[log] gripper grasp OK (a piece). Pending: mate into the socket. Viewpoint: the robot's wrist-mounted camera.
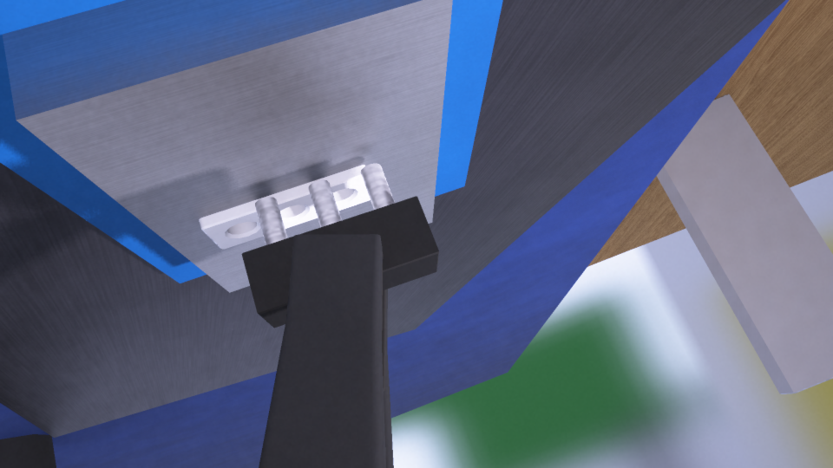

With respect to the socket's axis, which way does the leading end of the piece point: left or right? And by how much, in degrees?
right, 1 deg

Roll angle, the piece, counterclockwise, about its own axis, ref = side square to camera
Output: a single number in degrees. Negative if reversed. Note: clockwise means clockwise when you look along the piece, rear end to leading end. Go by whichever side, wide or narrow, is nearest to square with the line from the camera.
1

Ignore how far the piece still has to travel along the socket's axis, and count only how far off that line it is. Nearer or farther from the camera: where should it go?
farther

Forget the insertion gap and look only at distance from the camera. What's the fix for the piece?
Move it away from the camera.

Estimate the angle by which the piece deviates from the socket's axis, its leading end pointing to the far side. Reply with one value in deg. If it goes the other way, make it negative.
1
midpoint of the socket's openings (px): (292, 213)
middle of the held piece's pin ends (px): (318, 185)
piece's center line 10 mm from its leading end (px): (331, 225)
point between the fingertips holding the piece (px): (347, 262)
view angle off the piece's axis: 63 deg
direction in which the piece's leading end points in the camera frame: [-0.34, -0.88, 0.34]

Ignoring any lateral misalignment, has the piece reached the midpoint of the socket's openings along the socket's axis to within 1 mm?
yes
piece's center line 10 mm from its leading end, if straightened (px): (332, 225)
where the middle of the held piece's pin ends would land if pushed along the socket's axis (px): (318, 184)
